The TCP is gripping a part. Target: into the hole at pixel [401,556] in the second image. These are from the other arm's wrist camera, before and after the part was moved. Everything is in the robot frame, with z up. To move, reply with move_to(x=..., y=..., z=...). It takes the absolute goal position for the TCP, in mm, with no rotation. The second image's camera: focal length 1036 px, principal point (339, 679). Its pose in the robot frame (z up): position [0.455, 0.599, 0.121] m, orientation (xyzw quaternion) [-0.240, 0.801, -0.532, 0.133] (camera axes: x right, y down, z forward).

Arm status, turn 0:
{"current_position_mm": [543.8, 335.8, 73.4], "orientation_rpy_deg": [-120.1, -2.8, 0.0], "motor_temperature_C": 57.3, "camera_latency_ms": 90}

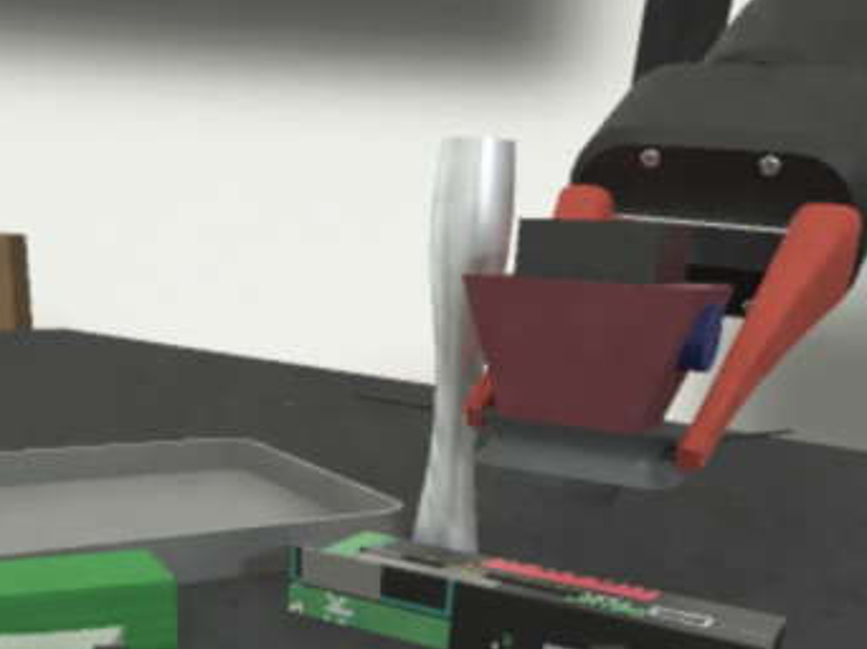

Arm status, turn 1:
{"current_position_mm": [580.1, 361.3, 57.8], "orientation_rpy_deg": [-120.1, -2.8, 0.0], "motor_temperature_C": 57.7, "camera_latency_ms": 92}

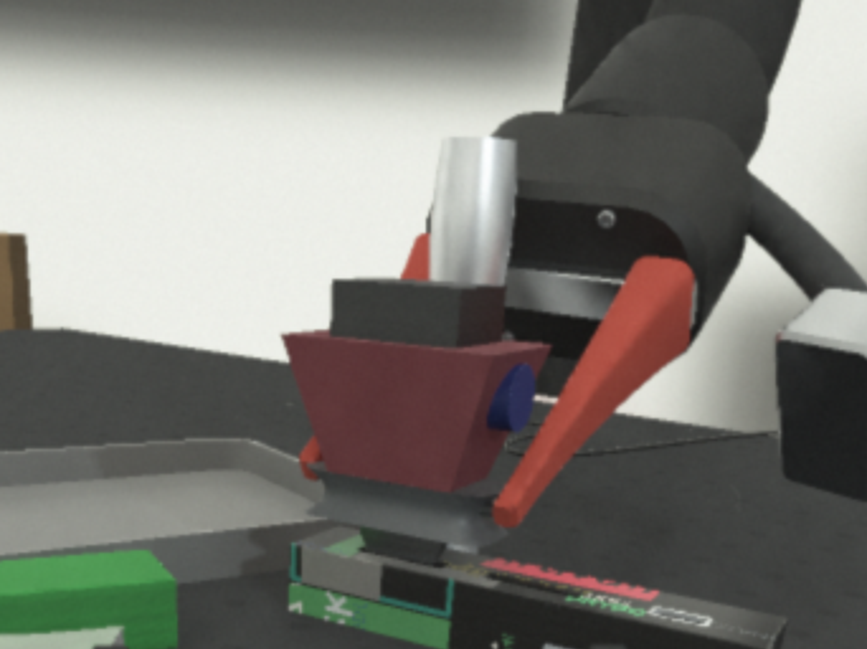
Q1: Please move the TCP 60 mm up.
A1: move_to(x=580.1, y=361.3, z=117.8)

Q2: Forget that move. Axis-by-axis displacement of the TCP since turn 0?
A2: [36.3, 25.5, -15.6]
